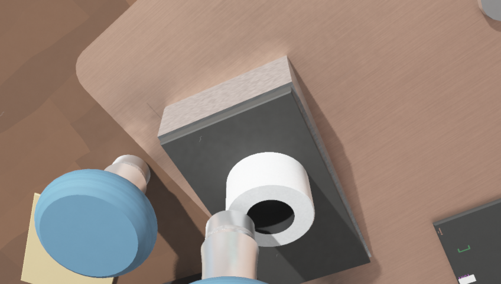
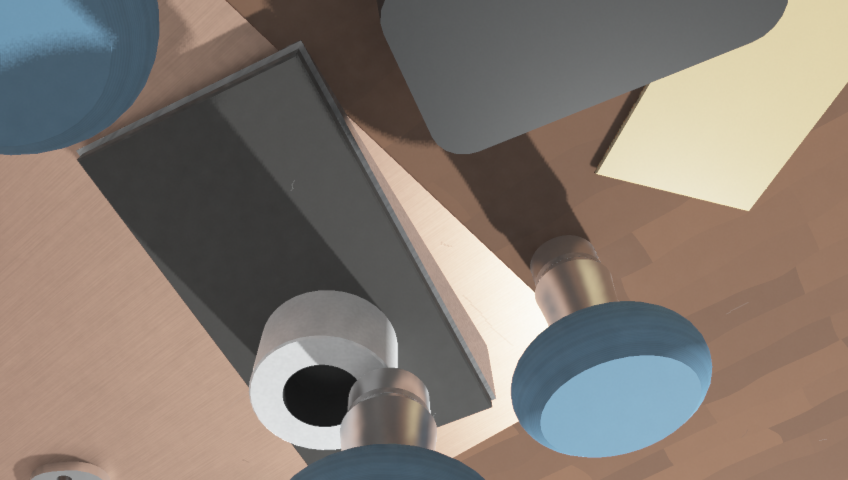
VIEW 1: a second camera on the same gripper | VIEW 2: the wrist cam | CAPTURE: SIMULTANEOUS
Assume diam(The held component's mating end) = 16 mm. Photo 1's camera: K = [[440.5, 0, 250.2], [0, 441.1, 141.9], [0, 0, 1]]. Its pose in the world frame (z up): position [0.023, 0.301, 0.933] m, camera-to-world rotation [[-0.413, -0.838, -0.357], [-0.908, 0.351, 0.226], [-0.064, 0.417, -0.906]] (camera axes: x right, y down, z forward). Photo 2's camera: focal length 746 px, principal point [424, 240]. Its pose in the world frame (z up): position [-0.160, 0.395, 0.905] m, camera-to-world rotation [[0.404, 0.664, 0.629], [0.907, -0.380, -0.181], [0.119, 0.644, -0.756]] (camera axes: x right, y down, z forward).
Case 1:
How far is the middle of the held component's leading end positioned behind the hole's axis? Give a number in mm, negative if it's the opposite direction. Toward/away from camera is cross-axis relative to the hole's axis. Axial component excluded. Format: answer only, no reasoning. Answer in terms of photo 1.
1
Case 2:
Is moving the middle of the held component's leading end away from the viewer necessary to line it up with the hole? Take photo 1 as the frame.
No
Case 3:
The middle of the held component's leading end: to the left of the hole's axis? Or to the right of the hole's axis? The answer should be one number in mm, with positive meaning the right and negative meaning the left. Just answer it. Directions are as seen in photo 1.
-13
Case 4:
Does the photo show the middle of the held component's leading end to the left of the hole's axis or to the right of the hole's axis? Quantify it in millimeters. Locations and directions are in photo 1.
Left, 13 mm
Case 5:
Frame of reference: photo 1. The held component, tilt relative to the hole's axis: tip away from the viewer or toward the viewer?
Toward
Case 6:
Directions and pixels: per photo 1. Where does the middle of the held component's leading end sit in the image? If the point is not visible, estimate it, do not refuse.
[230, 226]
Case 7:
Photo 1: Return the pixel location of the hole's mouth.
[270, 217]
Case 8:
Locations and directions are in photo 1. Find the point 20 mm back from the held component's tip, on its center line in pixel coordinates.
[229, 278]
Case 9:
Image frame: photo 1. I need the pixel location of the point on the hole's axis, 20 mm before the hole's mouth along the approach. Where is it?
[274, 266]
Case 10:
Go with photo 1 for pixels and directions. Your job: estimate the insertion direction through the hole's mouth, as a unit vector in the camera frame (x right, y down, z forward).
[-0.03, -0.59, 0.81]
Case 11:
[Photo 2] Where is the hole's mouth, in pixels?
[323, 396]
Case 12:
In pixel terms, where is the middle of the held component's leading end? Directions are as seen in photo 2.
[389, 398]
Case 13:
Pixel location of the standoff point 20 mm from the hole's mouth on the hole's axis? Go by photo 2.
[313, 472]
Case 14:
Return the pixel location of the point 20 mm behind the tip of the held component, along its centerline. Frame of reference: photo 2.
[388, 472]
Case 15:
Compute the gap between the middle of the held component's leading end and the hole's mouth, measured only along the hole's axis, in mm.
2 mm
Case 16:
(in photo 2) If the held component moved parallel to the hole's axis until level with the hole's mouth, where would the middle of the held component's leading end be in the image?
[389, 390]
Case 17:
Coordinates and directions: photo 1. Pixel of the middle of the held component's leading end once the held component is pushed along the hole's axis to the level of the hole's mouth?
[230, 220]
